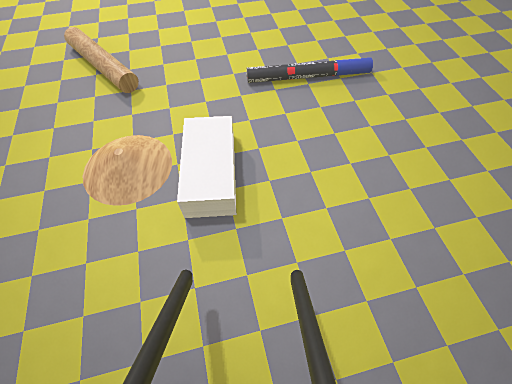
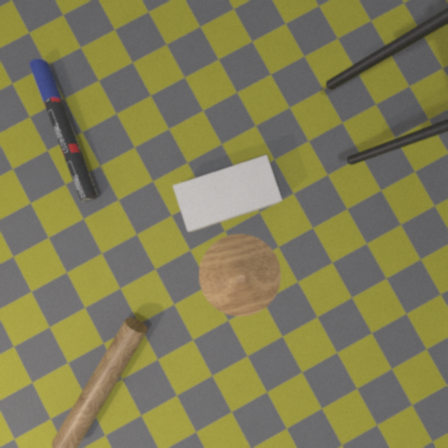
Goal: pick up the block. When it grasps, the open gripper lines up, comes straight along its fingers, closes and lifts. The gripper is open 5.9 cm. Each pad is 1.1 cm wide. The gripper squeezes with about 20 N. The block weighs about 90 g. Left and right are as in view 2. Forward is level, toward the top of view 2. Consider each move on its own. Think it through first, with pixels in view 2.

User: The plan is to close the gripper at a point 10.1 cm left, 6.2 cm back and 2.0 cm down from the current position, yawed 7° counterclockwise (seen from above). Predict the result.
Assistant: Open fingertips: (207, 169) and (231, 229)
Their height above the table: 1.8 cm
Way in: clear.
The fingers overlap it by 1.7 cm from their tips.
Width at the pads: 4.2 cm
Once gripped, the pads press on it head-on.
Weight: about 90 g
Center of mass: (227, 195)
The pads can hold that.
Answer: It's held firmly, and lifts cleanly.

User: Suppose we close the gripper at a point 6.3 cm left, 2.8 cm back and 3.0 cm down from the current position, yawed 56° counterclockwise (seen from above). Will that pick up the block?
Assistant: Open fingertips: (230, 155) and (288, 175)
Their height above the table: 0.9 cm
Way in: clear.
The fingers overlap it by 1.2 cm from their tips.
They meet a corner or a slope.
That's too steep for friction to hold.
Answer: No.
